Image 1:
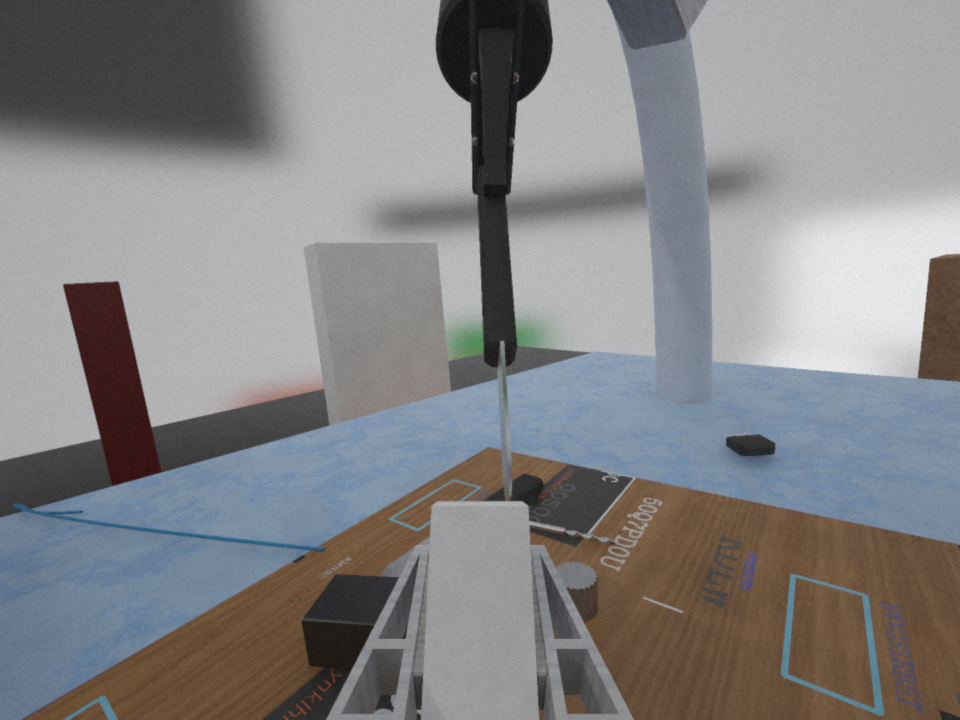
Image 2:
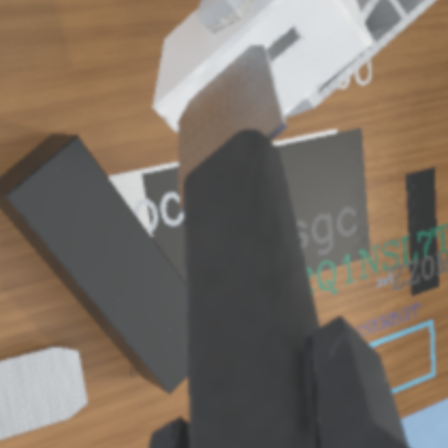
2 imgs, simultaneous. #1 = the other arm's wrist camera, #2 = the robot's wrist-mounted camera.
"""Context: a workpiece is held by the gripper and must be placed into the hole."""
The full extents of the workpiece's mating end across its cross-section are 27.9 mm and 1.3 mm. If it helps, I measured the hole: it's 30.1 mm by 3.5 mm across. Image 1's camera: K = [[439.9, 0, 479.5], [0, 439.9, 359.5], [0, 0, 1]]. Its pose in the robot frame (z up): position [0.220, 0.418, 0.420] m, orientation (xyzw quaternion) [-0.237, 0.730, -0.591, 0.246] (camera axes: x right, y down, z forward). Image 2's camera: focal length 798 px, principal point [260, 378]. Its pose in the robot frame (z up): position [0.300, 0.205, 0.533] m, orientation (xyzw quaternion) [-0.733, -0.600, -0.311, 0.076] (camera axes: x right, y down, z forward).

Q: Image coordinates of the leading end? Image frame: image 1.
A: [508, 500]
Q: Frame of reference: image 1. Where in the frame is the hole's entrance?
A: [489, 517]
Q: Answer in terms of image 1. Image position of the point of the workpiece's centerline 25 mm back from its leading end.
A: [504, 425]
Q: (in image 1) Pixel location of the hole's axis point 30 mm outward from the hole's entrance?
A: [488, 424]
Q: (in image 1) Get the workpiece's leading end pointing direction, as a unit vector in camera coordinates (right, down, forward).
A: [0.03, 0.90, -0.43]
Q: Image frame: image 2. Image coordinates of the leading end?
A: [219, 74]
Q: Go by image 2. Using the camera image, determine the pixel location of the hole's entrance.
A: [250, 72]
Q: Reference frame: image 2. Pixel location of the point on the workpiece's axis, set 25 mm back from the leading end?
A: [225, 115]
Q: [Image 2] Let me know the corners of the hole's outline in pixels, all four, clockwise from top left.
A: [202, 104], [292, 27], [301, 38], [211, 114]
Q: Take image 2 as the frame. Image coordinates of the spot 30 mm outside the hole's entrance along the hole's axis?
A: [253, 122]
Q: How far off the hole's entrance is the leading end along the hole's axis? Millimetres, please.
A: 5.9 mm
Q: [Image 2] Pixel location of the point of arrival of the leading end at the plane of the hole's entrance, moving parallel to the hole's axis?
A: [220, 65]
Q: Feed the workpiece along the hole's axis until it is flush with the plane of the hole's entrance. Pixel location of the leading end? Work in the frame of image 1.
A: [509, 519]
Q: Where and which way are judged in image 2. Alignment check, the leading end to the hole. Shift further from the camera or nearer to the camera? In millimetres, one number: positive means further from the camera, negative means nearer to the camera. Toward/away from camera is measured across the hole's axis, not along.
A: 1.9
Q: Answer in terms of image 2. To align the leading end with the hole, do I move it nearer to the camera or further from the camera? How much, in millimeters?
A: 1.9 mm further
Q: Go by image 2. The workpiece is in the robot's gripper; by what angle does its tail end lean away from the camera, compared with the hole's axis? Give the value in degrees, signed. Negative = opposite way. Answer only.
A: 0
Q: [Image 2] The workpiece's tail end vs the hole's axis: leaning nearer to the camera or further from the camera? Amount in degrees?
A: 0 degrees
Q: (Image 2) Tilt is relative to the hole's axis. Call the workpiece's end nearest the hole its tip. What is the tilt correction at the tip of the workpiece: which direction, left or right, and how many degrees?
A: Right, 3°
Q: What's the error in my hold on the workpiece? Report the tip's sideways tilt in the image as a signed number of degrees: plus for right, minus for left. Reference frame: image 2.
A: -3°
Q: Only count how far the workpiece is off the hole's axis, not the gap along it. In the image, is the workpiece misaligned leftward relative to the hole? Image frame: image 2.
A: Yes
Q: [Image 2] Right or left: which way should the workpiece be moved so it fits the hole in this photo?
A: right
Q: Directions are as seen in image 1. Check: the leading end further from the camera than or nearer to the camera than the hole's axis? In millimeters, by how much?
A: 5.0 mm further
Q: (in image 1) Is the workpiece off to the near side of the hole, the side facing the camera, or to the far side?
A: far
